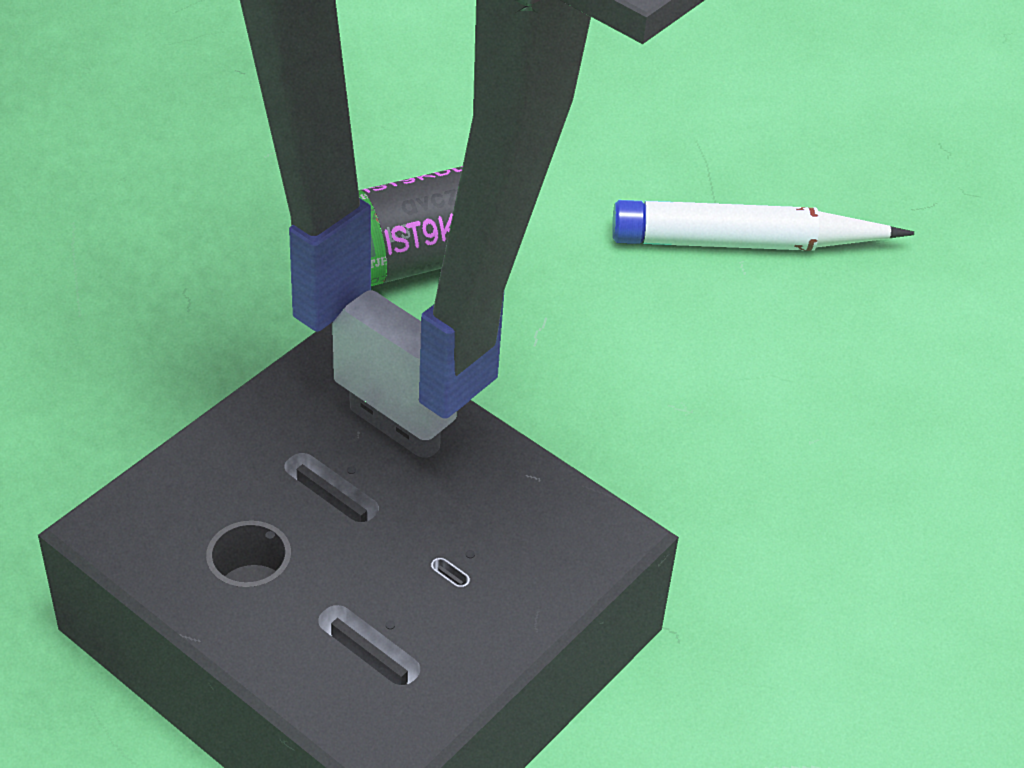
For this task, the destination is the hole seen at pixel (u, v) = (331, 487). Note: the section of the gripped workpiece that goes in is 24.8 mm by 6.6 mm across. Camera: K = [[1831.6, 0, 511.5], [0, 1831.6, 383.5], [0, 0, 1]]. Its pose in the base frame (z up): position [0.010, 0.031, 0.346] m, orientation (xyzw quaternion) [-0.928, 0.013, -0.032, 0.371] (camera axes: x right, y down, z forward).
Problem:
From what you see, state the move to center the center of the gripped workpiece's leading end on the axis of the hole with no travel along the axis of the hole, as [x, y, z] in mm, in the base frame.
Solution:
[-14.0, -15.8, 0.0]
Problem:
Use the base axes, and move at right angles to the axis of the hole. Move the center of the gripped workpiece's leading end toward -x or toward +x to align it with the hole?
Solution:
-x
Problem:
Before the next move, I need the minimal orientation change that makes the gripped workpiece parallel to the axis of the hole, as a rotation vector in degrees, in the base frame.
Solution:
[0, 0, 0]
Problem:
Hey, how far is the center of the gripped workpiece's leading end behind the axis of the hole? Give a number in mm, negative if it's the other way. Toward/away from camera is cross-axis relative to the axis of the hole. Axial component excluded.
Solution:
15.6
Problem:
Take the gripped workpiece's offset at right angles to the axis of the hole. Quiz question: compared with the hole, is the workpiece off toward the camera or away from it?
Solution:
Away from it
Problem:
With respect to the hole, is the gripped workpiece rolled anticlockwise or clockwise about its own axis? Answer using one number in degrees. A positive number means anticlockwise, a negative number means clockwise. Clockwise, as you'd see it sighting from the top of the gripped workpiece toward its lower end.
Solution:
0
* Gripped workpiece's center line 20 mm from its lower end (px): (394, 364)
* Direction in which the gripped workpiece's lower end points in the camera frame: [-0.05, 0.69, 0.72]
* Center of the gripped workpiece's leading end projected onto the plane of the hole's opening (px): (394, 433)
